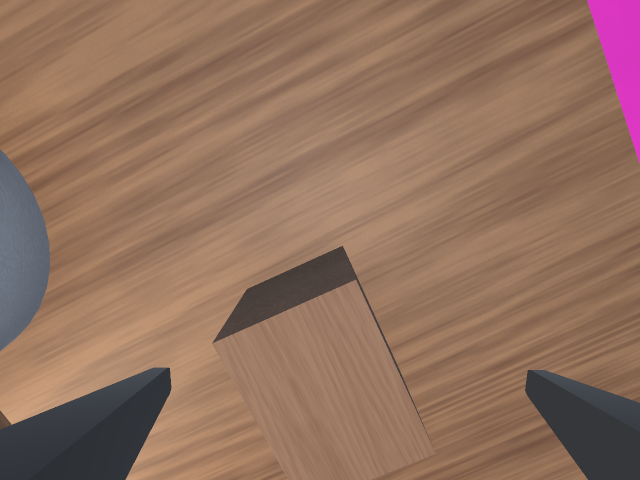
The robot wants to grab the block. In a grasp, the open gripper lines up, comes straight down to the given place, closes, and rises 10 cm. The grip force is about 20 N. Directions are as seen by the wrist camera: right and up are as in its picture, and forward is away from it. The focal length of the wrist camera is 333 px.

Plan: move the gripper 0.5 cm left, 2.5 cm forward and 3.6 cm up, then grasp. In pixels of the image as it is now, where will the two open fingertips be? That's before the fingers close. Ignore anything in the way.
(189, 249) and (471, 252)

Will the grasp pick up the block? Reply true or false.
false

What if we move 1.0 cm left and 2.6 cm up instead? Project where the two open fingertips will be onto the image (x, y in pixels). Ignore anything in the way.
(137, 286) and (493, 289)

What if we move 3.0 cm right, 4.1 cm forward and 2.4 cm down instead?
(287, 395) and (535, 397)

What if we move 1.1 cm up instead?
(170, 338) and (526, 340)

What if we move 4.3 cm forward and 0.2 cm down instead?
(216, 339) and (462, 341)

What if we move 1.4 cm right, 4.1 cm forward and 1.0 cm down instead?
(249, 360) and (497, 362)

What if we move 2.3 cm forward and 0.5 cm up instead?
(199, 337) and (486, 339)
